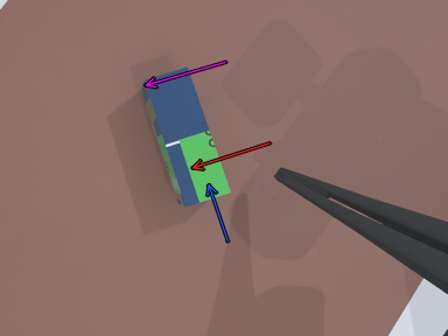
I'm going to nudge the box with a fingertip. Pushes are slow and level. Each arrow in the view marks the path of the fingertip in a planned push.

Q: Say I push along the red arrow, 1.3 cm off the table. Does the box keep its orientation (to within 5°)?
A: No.

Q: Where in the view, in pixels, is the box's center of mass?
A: (182, 137)

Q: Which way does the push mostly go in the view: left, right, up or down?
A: left
